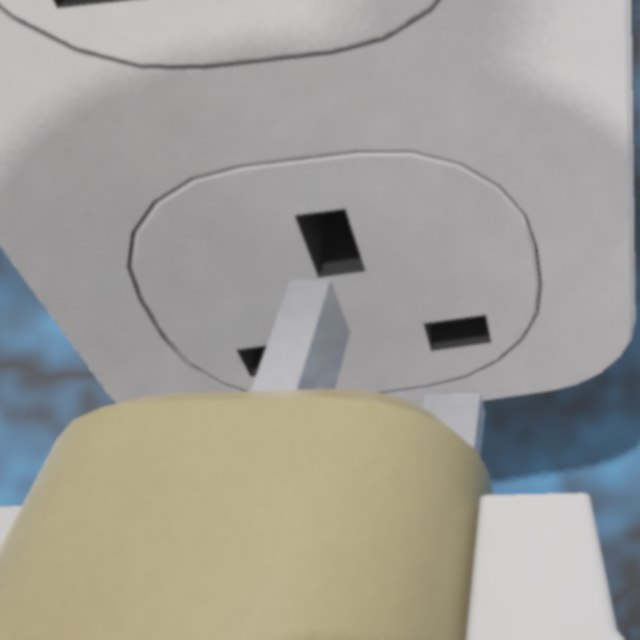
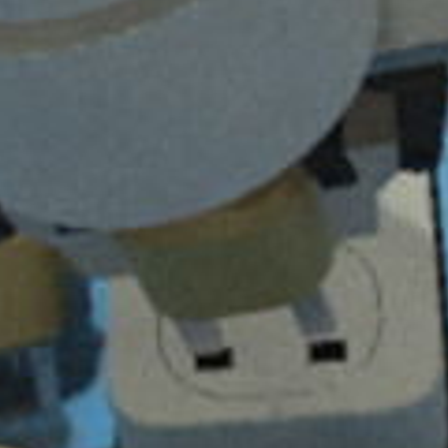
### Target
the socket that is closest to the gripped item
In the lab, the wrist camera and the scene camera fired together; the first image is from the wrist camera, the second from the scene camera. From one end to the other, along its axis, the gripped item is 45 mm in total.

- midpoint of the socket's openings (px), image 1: (348, 292)
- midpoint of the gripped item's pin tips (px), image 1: (340, 350)
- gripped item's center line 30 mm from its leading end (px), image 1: (263, 634)
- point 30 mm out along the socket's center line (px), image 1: (328, 535)
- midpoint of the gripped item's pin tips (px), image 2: (262, 296)
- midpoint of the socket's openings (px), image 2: (269, 315)
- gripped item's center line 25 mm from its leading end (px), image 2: (229, 220)
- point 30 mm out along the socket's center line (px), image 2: (253, 221)
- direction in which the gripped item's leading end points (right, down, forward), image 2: [0.19, 0.55, 0.81]
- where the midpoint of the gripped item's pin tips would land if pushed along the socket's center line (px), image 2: (266, 319)
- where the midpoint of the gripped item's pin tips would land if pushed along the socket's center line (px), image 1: (345, 298)
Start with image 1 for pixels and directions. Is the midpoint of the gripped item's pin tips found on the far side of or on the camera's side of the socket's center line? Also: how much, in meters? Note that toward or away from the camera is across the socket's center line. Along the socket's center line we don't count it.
far side, 0.0011 m
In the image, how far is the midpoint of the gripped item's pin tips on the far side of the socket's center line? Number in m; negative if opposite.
0.0011
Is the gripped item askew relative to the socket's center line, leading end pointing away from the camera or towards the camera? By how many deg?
towards, 3 degrees
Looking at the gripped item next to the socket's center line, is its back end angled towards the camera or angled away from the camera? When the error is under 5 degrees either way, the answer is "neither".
neither
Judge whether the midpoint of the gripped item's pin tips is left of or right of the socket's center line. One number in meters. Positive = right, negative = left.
-0.0003
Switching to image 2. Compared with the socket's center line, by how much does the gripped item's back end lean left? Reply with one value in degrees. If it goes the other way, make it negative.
9
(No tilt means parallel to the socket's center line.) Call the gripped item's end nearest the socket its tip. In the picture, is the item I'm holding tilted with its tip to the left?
No
